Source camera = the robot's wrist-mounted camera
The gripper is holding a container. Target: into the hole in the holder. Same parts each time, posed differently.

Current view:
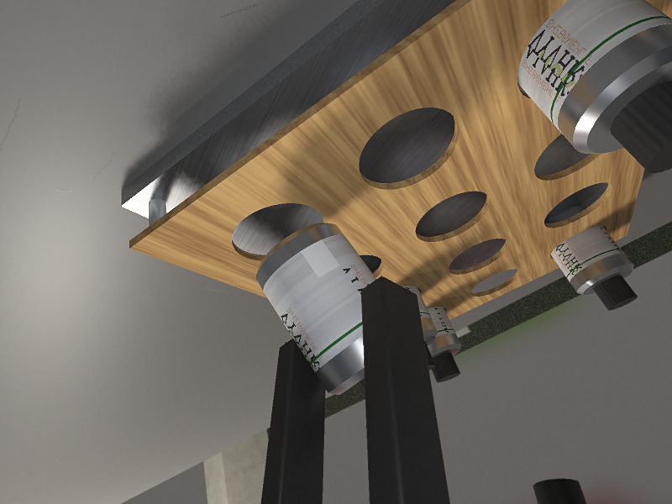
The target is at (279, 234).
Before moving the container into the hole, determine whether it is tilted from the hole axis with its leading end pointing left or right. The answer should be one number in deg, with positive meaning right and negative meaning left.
-17.8
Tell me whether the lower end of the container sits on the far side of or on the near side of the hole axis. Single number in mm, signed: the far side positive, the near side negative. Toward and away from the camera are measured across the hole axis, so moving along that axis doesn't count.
-5.4
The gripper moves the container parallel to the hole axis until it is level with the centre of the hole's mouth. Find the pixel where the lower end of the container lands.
(287, 222)
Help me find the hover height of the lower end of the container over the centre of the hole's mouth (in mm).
10.3 mm

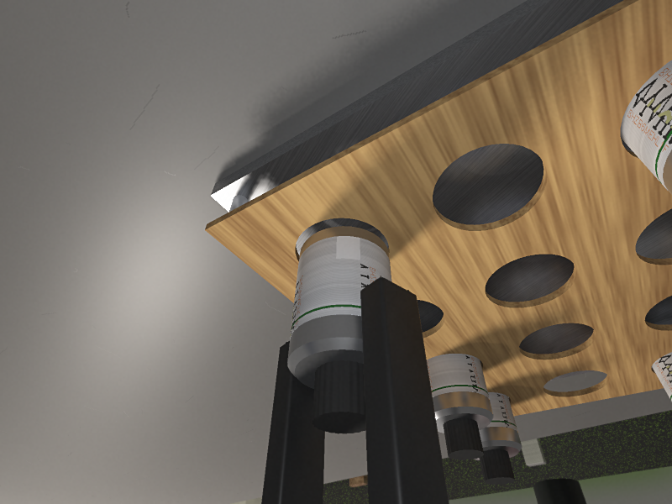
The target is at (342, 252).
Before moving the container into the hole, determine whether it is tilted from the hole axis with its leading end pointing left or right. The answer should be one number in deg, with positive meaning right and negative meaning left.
0.0
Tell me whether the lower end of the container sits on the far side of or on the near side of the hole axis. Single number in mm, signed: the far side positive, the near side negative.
0.3
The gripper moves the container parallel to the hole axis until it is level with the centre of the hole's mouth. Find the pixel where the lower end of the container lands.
(344, 253)
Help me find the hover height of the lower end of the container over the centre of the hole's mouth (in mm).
0.2 mm

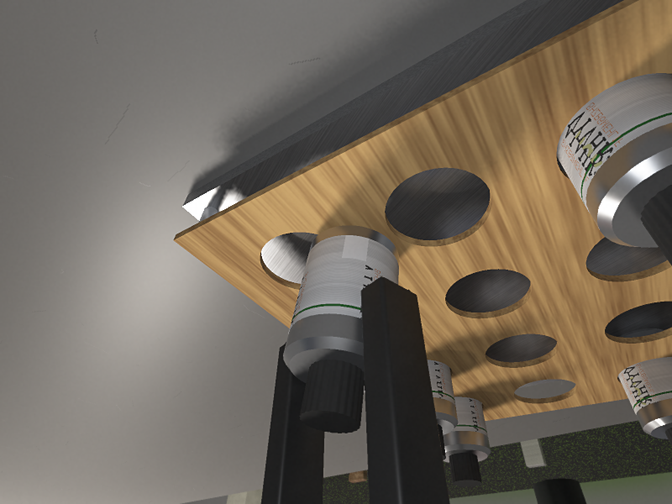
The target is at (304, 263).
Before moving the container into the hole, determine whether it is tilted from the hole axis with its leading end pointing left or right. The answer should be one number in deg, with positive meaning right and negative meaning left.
5.3
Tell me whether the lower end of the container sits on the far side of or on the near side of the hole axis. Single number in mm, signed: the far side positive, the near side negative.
-8.8
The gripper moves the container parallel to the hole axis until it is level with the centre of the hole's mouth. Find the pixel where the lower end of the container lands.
(354, 250)
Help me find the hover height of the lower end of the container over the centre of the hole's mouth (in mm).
1.3 mm

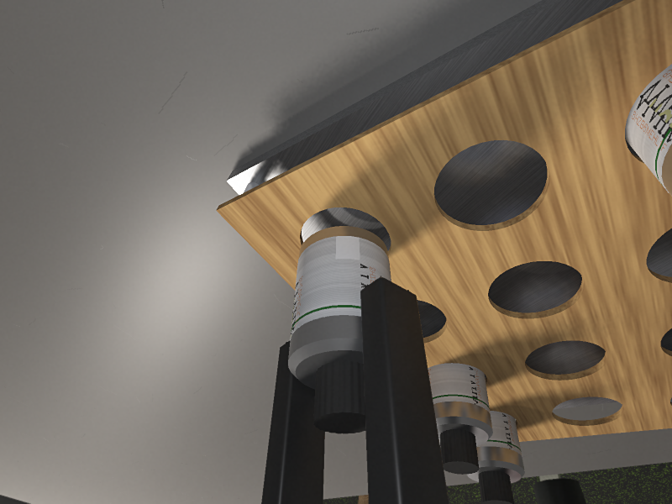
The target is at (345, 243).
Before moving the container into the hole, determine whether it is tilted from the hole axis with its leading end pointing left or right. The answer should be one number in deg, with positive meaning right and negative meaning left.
-7.4
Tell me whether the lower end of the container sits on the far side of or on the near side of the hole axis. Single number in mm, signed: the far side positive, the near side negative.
0.1
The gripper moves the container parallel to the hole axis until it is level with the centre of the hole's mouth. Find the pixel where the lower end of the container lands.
(345, 244)
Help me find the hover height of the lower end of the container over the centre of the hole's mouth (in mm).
4.4 mm
